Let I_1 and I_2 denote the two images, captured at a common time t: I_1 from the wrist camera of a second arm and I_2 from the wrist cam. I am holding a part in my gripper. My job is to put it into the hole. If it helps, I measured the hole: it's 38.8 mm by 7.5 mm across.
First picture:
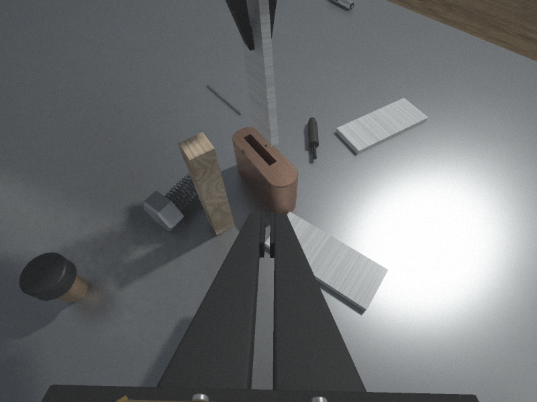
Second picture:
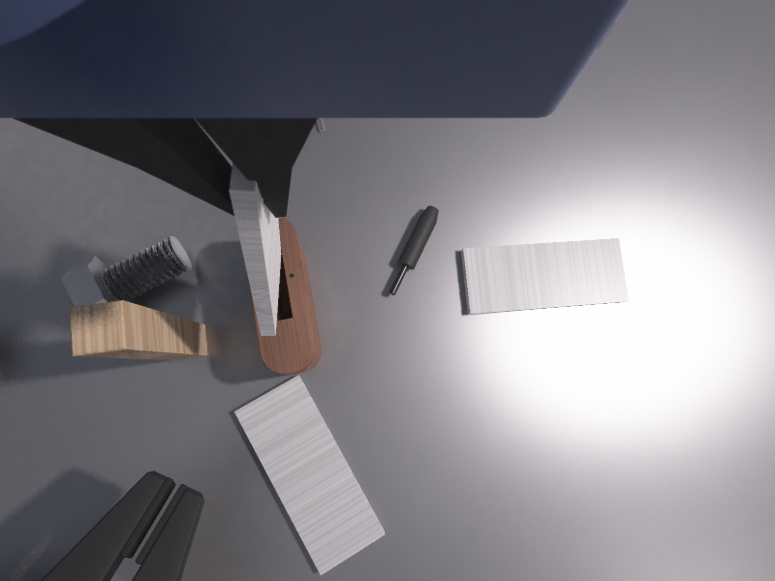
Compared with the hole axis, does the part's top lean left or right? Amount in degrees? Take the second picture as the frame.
Right, 4 degrees
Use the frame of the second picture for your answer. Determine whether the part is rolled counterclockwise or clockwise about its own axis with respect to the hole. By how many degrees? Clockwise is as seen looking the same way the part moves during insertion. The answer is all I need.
Clockwise, 11 degrees
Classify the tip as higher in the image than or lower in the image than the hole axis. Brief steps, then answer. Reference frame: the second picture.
Tip at [271, 293], hole at [277, 278]
Gap along the axis ≈ 26.0 mm
Pushed straight in, it lands at [280, 301]
Its miss has a component of 23.5 px down in the image
Scale that way ≈ 2.16 px/mm
Offset = 23.5 / 2.16 = 10.9 mm
Answer: Lower
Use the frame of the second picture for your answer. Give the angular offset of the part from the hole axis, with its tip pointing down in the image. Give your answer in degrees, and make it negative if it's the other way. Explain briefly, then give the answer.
Tip at [271, 293]
50 mm back along its center line: [262, 224]
If it were straight, that would be at [246, 269]
The difference has a component of 46.6 px up in the image
At about 3.14 px/mm, that's 46.6 / 3.14 = 14.8 mm
Its top leans asin(14.8 / 50) = 17° that way, so its tip points down in the image
Answer: +17
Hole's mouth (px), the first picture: [259, 149]
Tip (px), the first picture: [265, 134]
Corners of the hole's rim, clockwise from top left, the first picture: [243, 137], [250, 133], [276, 161], [269, 165]
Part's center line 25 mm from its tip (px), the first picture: [261, 102]
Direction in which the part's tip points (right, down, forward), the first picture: [0.08, 0.77, 0.64]
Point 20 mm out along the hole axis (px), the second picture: [271, 269]
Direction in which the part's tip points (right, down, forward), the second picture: [-0.15, 0.44, 0.89]
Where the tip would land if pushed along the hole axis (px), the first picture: [266, 157]
